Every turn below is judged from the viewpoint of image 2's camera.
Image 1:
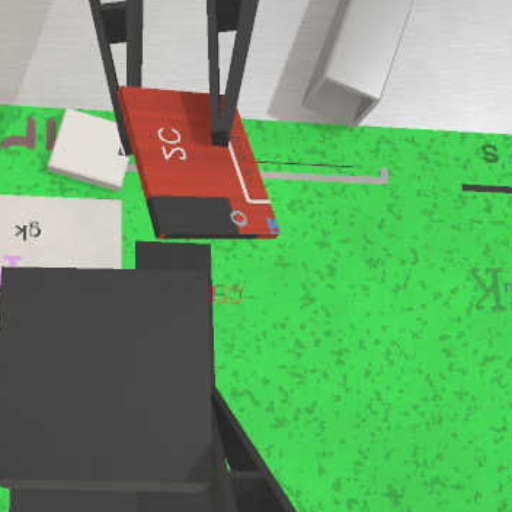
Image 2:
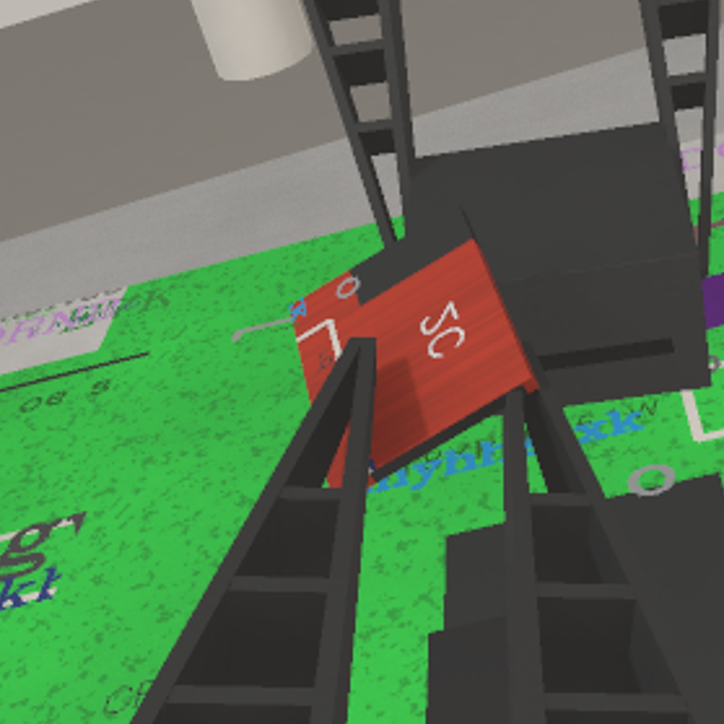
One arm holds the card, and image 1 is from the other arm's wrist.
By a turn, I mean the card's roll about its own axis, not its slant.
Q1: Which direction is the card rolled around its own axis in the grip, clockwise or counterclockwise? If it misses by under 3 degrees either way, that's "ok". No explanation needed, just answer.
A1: counterclockwise

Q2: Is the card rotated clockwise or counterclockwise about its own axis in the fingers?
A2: counterclockwise
